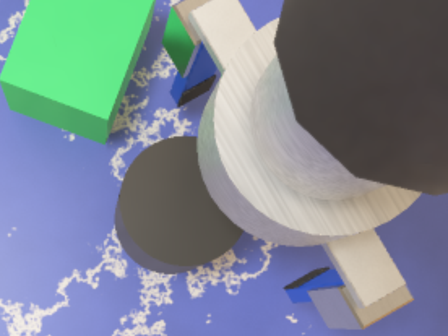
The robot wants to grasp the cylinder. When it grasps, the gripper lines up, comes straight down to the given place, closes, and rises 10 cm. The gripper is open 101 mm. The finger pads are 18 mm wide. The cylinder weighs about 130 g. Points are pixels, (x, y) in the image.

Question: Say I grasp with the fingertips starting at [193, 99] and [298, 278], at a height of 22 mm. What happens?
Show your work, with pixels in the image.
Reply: Way in: clear.
The fingers overlap it by 33 mm from their tips.
They only catch its edge, so the first finger pushes it aside.
Answer: A finger catches its edge, and pushes it aside.
